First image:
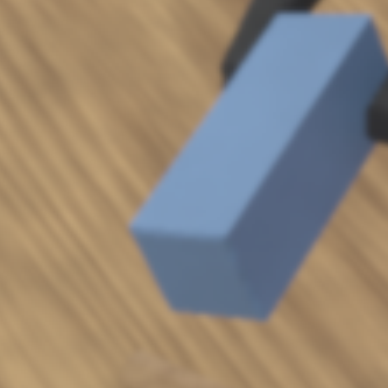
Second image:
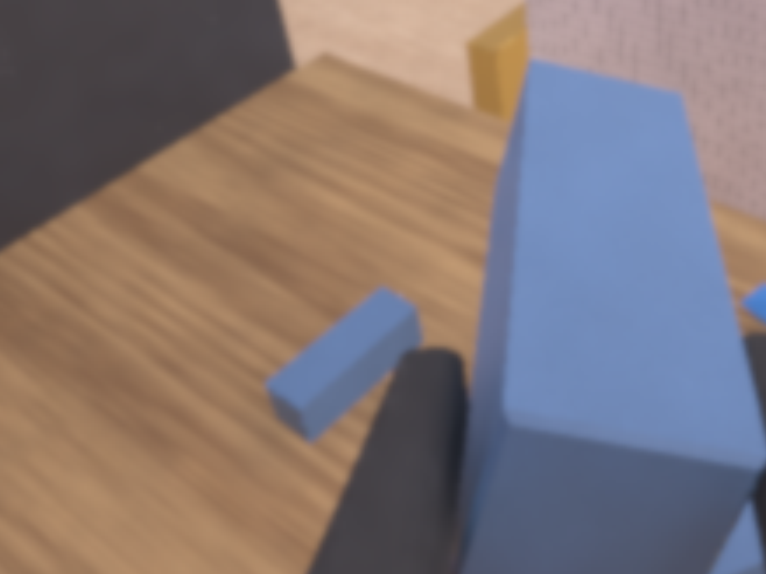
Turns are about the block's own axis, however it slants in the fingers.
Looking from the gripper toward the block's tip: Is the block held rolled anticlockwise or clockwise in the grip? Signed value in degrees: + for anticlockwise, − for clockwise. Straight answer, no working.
-18
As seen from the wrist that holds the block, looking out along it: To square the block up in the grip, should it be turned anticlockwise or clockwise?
Anticlockwise
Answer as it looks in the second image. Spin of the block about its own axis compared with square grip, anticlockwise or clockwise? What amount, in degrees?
Clockwise, 18 degrees
